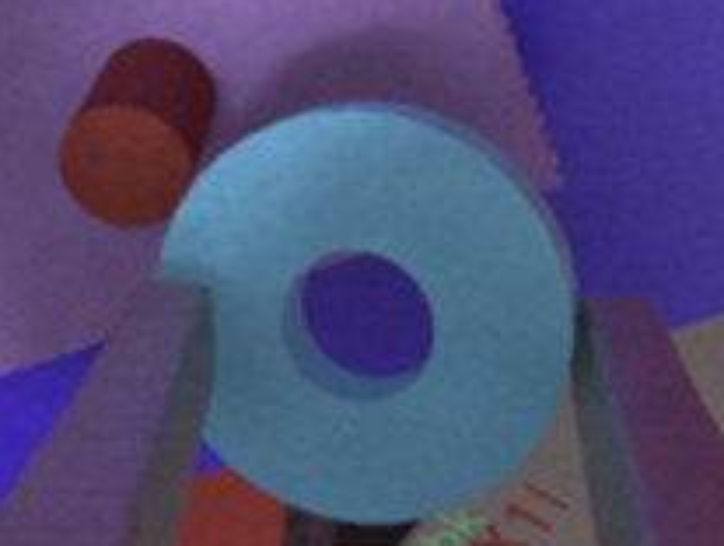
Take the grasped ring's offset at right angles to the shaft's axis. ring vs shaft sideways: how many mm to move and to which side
22 mm, left

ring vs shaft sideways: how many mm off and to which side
22 mm, right

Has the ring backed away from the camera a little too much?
Yes

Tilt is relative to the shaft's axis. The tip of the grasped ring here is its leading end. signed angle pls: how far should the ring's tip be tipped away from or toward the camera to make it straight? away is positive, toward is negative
-12°

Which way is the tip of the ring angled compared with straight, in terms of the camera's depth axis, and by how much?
Away from the camera, 12°

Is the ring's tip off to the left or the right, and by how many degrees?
The right, 15°
